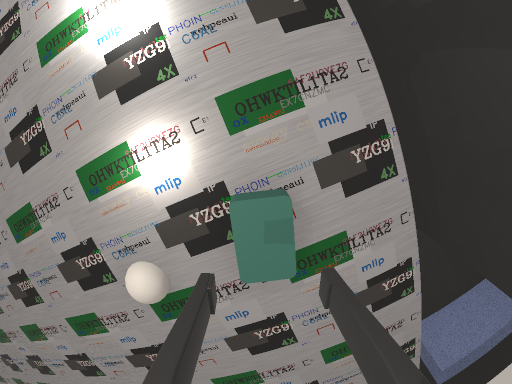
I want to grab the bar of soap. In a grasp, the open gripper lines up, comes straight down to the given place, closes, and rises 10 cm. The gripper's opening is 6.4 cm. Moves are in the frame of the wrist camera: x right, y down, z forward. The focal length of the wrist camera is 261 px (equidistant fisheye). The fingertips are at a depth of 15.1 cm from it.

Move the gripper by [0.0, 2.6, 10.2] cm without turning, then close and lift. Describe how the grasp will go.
It's held firmly, and lifts cleanly.

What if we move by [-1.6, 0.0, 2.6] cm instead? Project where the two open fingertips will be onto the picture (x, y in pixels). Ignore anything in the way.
[198, 272] and [288, 270]

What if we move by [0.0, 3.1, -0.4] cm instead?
[217, 332] and [318, 327]
